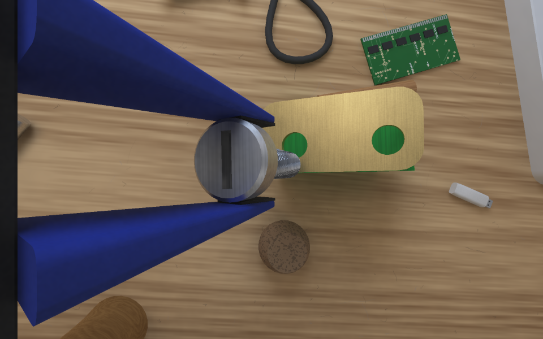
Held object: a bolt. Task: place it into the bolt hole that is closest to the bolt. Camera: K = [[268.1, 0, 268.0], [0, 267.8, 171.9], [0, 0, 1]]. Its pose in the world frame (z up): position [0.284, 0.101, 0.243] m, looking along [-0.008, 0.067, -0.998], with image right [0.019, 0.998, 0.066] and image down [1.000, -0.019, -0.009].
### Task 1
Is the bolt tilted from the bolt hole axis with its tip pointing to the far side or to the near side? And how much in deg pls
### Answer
0°
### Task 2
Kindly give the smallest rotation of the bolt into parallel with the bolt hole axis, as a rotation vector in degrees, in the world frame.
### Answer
[0, 0, 0]
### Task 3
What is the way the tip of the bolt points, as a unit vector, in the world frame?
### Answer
[0.00, 0.43, -0.90]
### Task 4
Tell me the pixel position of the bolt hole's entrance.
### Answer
(294, 145)
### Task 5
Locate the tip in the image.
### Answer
(288, 164)
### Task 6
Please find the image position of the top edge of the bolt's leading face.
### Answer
(291, 153)
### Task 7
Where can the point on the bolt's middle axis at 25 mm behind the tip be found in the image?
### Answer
(273, 163)
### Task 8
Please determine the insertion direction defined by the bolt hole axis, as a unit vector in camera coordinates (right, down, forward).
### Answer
[0.37, 0.00, 0.93]
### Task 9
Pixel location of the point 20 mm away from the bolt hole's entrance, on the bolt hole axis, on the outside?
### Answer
(284, 142)
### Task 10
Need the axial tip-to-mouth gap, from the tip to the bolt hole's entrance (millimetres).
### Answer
9.2
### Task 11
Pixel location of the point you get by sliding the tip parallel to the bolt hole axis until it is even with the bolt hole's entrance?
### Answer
(292, 165)
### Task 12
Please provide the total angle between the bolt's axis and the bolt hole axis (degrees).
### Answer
0
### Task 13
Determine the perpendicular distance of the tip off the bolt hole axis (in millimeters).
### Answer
12.6
